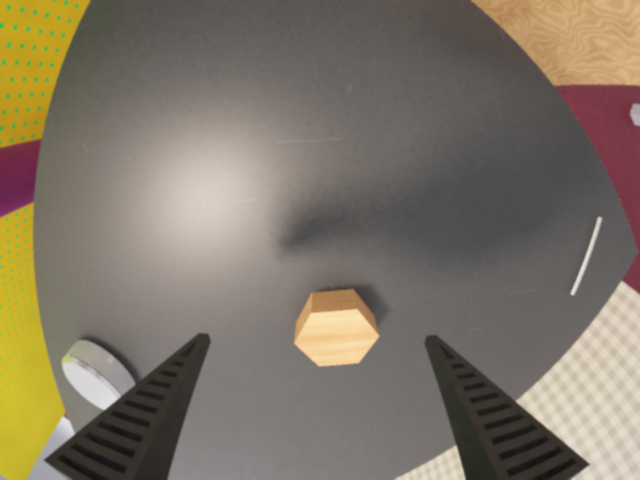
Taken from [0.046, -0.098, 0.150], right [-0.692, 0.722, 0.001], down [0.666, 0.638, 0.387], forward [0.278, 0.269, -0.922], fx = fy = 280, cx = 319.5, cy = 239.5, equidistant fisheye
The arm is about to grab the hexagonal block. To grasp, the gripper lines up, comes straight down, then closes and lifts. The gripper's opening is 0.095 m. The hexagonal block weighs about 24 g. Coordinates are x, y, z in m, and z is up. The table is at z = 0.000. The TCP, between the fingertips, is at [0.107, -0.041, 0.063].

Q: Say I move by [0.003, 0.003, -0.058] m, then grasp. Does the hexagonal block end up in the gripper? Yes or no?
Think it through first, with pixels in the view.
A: Open fingertips: [241, 280] and [395, 281]
Their height above the table: 0.006 m
Way in: clear.
Between the pads: nothing. They close 0.006 m to the side of it.
Answer: No

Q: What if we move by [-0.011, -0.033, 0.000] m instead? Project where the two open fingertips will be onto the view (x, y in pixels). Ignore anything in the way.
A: [159, 275] and [401, 280]

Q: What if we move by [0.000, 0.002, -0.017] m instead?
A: [223, 316] and [416, 318]
